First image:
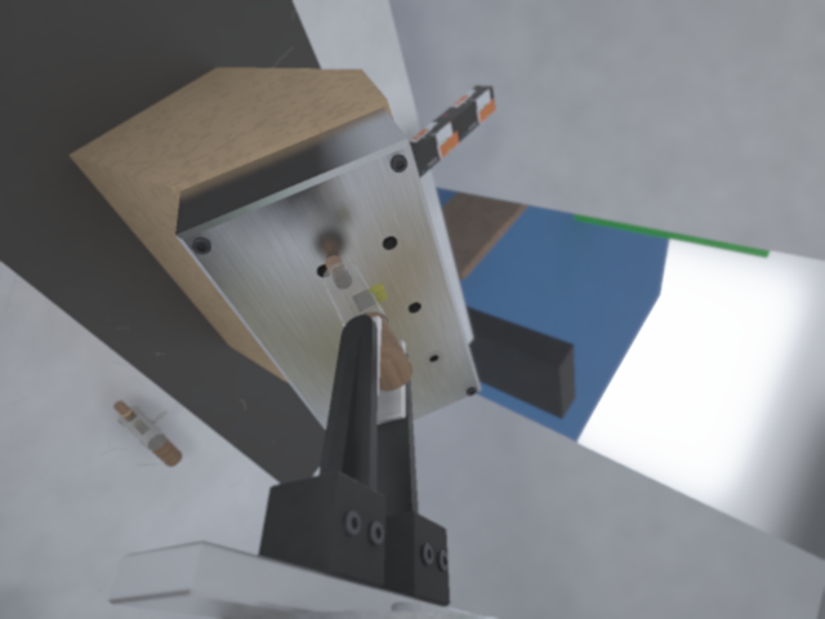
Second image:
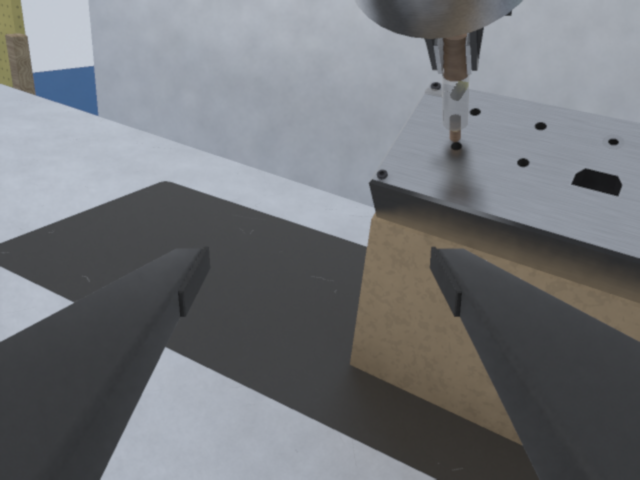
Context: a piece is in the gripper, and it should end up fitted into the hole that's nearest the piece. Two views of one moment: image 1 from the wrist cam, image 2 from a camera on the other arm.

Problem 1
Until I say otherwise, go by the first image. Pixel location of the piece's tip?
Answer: [333, 262]
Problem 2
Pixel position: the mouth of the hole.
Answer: [324, 270]
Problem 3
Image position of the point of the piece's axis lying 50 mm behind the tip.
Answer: [381, 352]
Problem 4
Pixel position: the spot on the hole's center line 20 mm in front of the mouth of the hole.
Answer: [334, 305]
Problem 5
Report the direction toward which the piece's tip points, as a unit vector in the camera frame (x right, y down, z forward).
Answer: [-0.39, -0.58, 0.72]
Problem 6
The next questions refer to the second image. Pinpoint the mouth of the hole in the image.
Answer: [456, 146]
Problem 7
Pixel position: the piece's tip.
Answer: [455, 138]
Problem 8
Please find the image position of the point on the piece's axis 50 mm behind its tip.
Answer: [455, 52]
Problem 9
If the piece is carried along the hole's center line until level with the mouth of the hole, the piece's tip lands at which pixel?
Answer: [455, 139]
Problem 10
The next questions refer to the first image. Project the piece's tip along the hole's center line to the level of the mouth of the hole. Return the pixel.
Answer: [333, 261]
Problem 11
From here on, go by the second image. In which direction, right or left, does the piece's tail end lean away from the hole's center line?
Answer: right
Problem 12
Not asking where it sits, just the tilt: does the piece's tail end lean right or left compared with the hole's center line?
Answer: right
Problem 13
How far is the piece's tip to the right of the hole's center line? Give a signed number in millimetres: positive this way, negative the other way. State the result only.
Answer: -0.5
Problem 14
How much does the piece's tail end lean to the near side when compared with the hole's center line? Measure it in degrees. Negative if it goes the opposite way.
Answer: -6
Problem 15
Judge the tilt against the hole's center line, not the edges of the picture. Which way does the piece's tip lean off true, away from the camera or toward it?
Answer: Toward
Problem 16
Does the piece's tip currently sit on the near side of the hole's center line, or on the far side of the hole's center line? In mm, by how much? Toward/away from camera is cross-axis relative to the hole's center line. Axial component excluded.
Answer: far side, 4.9 mm
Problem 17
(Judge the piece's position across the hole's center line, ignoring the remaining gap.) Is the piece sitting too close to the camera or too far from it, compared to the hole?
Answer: Too far
